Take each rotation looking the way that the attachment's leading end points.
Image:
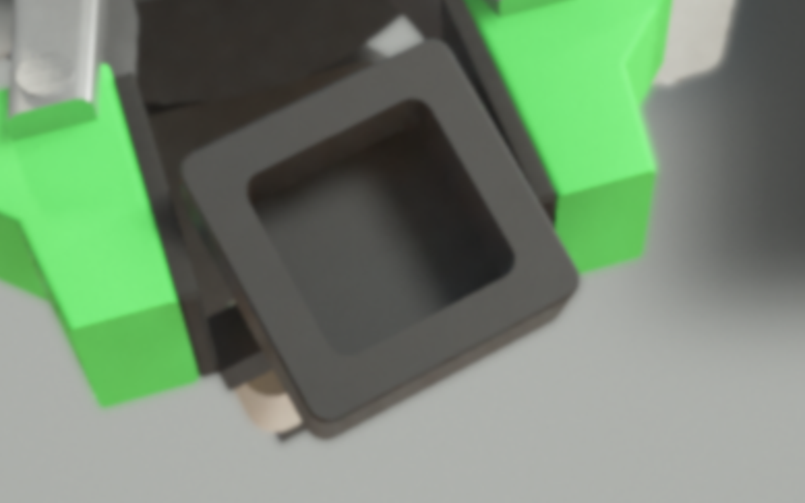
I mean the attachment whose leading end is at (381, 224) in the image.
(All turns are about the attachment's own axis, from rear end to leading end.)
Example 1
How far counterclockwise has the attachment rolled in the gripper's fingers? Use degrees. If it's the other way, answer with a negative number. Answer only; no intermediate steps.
-12
